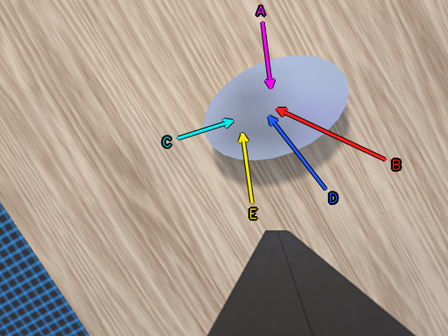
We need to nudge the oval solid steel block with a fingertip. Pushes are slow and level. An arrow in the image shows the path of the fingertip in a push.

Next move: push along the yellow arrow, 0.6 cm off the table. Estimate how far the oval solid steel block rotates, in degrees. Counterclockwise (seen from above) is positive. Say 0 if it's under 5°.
-14
